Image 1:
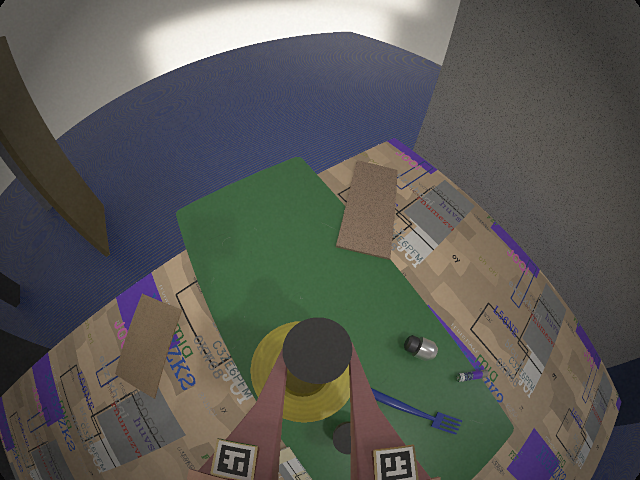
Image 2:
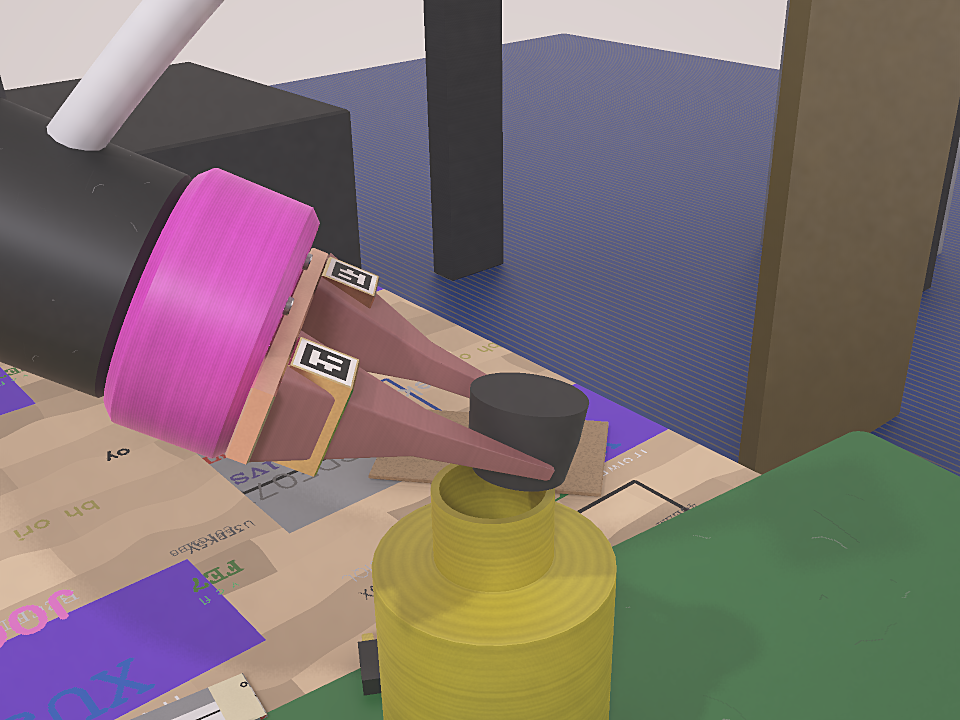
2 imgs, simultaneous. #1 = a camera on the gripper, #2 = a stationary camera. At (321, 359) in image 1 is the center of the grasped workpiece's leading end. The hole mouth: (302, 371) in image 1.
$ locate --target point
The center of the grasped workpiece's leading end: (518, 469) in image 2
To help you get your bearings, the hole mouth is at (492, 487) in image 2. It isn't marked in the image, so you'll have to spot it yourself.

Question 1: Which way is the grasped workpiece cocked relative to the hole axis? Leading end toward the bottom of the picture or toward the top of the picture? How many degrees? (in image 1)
Down, 8°
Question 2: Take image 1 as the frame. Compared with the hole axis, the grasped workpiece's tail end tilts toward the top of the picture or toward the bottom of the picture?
Up
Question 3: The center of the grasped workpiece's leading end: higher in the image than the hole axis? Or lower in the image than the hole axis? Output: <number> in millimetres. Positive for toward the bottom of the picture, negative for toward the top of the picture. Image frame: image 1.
-7.3
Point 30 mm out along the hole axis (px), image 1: (300, 370)
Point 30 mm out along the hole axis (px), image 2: (491, 402)
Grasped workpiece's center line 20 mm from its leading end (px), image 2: (527, 407)
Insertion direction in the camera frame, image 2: [0.02, 0.89, 0.45]
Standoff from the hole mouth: 13.3 mm
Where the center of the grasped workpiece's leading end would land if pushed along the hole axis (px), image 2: (518, 507)
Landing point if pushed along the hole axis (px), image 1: (320, 360)
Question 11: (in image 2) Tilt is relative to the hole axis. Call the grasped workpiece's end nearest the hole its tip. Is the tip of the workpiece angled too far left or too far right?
Too far left
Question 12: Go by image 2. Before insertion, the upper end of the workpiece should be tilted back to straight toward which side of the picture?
Left
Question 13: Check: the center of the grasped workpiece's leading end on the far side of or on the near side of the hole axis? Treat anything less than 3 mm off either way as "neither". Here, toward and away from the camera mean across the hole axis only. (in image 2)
Near side
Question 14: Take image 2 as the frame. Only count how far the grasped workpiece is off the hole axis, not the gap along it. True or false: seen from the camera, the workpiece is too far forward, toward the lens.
True
